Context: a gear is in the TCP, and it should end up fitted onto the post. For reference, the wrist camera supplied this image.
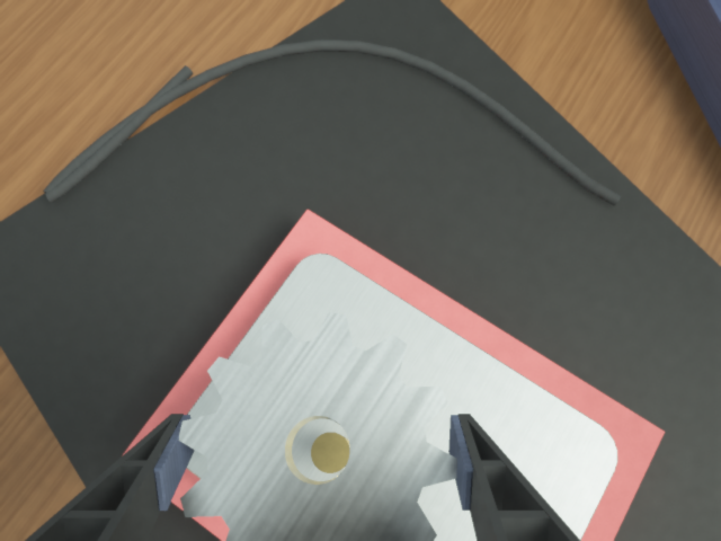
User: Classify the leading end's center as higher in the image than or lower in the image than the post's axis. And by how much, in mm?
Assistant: higher, 0.8 mm
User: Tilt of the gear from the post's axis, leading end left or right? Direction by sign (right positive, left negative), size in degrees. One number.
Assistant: 0
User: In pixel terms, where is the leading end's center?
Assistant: [321, 449]
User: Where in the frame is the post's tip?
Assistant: [330, 452]
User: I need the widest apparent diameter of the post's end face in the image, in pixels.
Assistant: 41 px
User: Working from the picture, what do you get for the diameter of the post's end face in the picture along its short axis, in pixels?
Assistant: 39 px
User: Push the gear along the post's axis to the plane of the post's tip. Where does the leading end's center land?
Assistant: [330, 449]
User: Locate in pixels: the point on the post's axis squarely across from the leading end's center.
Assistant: [321, 453]
